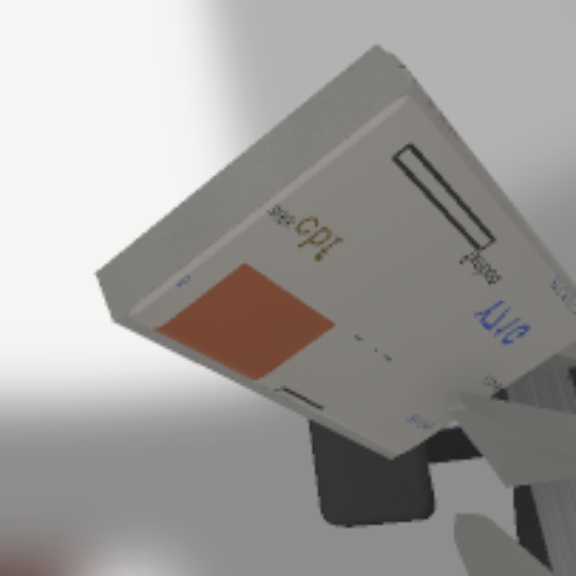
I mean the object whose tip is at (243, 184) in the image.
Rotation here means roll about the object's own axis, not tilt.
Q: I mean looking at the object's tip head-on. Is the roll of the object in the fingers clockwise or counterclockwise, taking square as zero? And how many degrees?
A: Counterclockwise, 22°
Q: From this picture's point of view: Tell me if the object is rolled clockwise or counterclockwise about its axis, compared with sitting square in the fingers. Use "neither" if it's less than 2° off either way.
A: Counterclockwise
